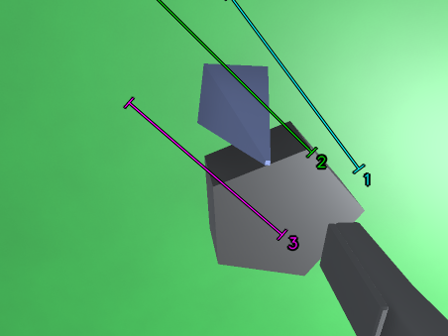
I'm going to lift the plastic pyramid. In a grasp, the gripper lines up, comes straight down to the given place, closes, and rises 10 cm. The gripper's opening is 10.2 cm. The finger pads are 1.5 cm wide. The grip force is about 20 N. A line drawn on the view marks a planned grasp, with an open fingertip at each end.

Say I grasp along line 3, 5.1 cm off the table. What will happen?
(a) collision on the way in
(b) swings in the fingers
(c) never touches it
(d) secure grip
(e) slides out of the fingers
c
